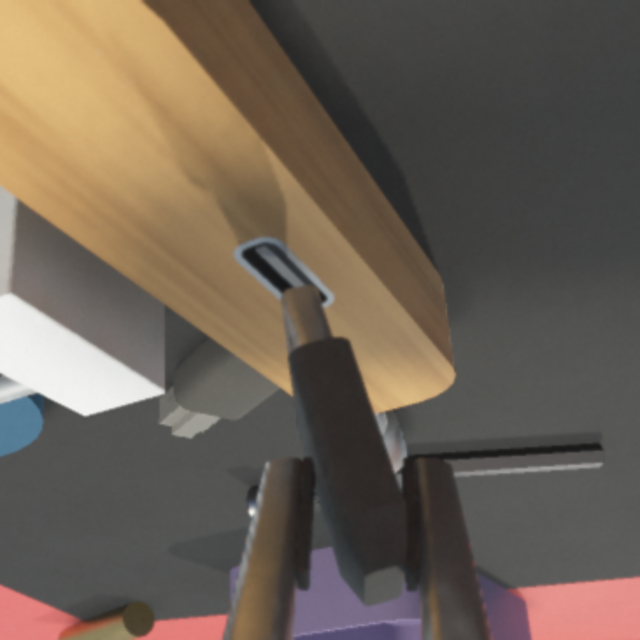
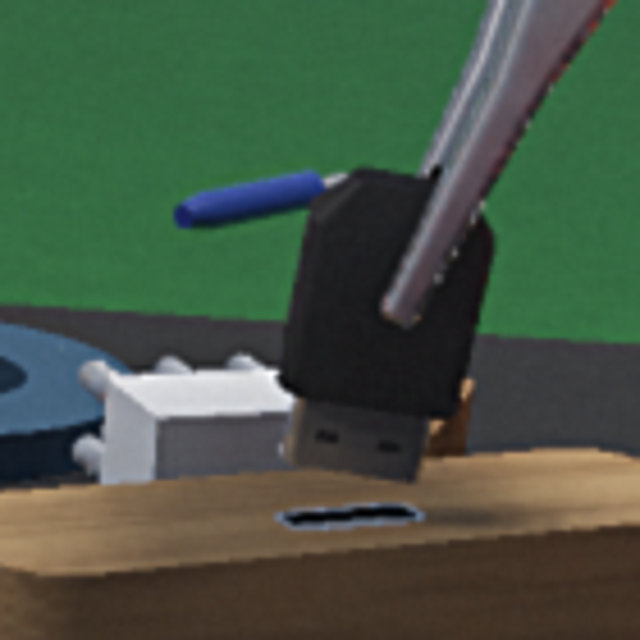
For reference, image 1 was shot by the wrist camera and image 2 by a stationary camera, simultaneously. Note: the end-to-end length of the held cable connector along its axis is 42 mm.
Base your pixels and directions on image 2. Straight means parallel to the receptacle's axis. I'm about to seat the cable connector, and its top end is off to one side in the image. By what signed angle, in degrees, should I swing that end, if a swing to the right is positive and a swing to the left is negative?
-6°

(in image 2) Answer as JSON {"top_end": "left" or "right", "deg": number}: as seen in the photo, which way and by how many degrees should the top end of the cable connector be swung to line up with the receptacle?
{"top_end": "left", "deg": 6}

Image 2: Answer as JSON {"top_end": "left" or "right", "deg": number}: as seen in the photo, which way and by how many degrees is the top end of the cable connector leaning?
{"top_end": "right", "deg": 6}

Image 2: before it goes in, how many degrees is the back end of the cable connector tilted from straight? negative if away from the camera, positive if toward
+11°

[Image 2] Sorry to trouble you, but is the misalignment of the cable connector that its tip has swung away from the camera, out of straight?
Yes

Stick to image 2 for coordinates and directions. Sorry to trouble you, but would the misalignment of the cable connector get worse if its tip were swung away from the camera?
Yes

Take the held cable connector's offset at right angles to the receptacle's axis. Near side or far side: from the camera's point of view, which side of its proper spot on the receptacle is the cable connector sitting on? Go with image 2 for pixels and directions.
Near side

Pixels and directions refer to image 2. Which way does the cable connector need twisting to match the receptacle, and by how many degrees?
Counterclockwise, 26°
